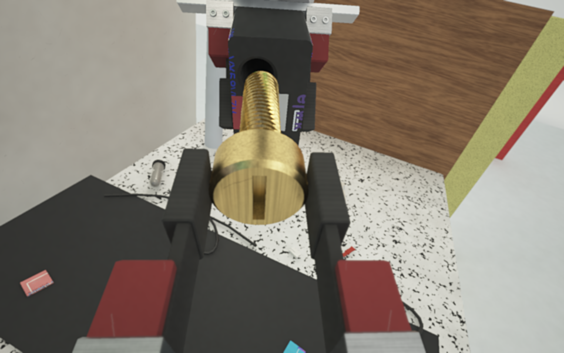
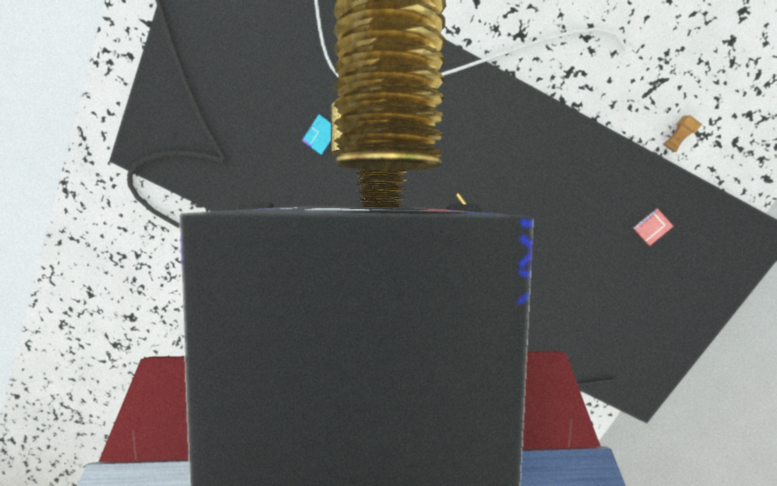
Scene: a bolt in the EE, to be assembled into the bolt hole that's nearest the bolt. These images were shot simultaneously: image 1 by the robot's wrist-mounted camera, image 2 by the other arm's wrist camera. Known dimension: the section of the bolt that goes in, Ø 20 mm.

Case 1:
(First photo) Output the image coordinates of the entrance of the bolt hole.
(257, 76)

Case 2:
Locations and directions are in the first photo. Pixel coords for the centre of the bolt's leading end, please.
(261, 86)

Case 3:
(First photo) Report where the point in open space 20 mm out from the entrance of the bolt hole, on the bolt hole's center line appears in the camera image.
(256, 94)

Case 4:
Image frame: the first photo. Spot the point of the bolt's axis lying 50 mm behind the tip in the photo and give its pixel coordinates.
(260, 141)

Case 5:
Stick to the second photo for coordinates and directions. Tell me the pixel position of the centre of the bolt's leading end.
(388, 166)

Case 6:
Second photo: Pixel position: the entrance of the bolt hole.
(401, 212)

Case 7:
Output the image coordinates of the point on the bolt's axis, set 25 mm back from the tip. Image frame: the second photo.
(389, 23)

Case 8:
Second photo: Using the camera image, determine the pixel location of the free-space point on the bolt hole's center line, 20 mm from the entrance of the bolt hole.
(403, 98)

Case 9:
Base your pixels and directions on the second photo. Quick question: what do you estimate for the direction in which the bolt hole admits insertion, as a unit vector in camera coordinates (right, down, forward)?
[-0.01, 0.99, 0.10]

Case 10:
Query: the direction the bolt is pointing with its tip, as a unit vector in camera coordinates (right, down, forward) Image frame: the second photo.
[-0.01, 0.99, 0.10]

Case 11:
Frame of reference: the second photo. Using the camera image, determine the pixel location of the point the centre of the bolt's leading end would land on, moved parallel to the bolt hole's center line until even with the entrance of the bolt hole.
(387, 211)

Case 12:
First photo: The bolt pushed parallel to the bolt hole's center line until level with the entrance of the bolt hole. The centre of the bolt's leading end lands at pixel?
(261, 79)

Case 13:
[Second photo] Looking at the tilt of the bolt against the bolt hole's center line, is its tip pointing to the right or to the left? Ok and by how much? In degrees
0°

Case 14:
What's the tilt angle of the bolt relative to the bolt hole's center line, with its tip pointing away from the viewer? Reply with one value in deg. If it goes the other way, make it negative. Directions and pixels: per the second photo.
0

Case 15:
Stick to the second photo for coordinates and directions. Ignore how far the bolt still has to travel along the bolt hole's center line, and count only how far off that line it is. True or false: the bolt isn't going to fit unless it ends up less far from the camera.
True

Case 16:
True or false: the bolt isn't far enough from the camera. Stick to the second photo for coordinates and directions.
False

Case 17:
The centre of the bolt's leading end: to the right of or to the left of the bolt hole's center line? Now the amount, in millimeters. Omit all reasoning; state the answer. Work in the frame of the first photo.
right, 2.5 mm

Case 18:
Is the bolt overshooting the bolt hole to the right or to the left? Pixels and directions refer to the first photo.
right
